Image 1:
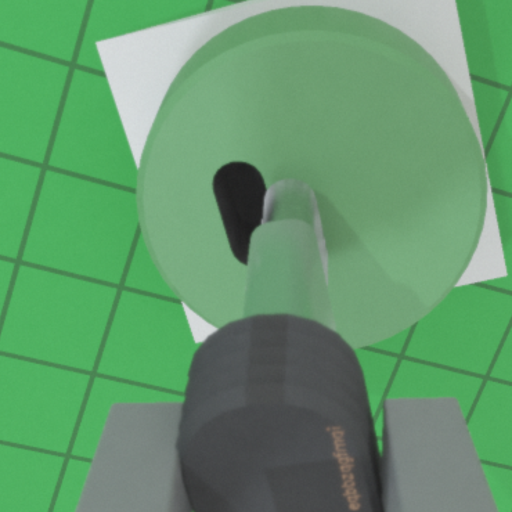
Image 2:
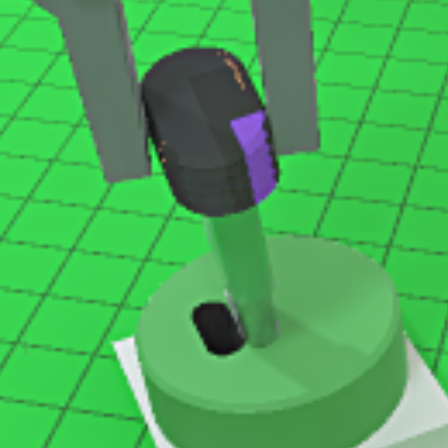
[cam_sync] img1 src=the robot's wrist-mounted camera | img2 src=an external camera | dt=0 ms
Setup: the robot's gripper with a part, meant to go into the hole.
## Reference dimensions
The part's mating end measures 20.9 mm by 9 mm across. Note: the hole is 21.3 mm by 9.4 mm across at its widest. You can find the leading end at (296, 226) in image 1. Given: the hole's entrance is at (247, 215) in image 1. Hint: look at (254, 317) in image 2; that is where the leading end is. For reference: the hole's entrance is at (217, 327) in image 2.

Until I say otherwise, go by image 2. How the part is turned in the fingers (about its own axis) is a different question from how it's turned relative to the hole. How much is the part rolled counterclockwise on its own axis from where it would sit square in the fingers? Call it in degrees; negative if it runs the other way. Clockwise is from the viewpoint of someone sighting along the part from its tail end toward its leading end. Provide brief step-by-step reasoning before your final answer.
Across its leading end, its midline runs from (236, 323) to (271, 311)
Square in the fingers, that would run from (236, 321) to (272, 314)
So it's rolled about 11° counterclockwise
Answer: +11

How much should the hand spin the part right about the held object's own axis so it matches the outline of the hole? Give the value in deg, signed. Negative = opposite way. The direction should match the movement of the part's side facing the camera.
+3

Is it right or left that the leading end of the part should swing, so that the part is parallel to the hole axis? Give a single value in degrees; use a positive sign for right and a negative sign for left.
-1

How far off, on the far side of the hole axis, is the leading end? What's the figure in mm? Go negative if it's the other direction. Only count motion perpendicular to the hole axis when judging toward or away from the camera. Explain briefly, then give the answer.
Image 2: leading end at (254, 317), hole at (217, 327)
Image 1: leading end at (296, 226), hole at (247, 215)
Let g be the gap along the axis, d the offset away from image 2's camera, and s the offset to the right in image 2
s ≈ 8.9 mm
In image 2 it looks 0.4 mm out along the axis: 0.77 g + 0.64 d - 0.01 s = 0.4
In image 1 it looks 0.9 mm out along the axis: 0.41 g - 0.9 d - 0.18 s = 0.9
Solving: g = 2.1 mm, d = -1.8 mm
Answer: -1.8

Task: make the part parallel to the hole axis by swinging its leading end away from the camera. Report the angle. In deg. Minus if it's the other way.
-7

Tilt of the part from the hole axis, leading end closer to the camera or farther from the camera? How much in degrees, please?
Farther, 7°
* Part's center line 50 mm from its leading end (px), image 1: (288, 417)
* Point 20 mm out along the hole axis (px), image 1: (240, 264)
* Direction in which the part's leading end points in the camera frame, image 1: [0.02, -0.51, 0.86]
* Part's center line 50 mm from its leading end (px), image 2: (216, 162)
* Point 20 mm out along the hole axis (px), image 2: (202, 262)
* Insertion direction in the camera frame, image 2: [0.14, 0.78, 0.61]
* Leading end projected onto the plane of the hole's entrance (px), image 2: (255, 324)
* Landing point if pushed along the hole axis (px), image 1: (297, 221)

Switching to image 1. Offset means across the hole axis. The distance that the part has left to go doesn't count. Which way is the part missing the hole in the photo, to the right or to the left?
It's missing it to the right.

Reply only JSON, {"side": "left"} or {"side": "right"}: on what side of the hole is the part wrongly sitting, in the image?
{"side": "right"}
